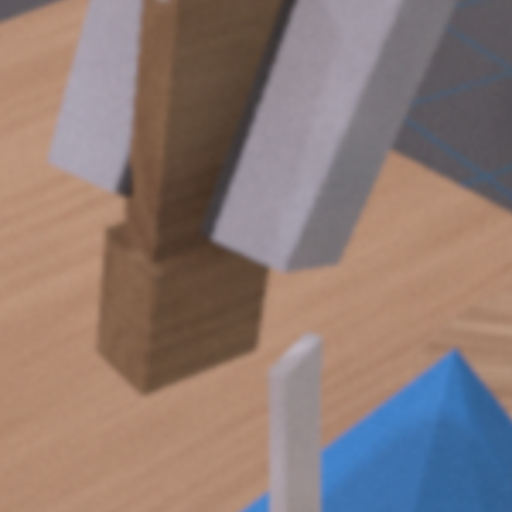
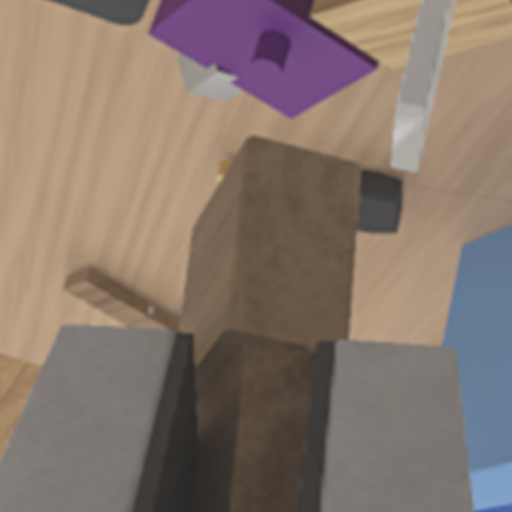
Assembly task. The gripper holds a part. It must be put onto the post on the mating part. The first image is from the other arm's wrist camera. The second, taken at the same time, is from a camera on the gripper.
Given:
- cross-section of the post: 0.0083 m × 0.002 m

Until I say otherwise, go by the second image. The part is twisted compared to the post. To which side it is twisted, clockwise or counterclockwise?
Clockwise
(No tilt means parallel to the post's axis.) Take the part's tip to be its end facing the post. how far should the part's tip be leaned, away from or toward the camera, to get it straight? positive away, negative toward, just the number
-1.7°
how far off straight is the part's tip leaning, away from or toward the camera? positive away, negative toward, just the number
+1.7°
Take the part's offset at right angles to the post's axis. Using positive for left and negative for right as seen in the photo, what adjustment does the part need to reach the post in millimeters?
-8.4 mm
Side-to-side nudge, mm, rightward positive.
8.4 mm
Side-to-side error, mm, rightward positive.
-8.4 mm
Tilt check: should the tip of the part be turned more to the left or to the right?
right
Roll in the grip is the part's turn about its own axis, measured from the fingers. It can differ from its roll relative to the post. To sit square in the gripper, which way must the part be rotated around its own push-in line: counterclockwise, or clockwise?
It must be rotated counterclockwise, by 21.1 degrees.
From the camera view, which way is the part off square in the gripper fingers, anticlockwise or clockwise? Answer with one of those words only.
clockwise
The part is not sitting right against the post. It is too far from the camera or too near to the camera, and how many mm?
Too far from the camera, by 9.2 mm.
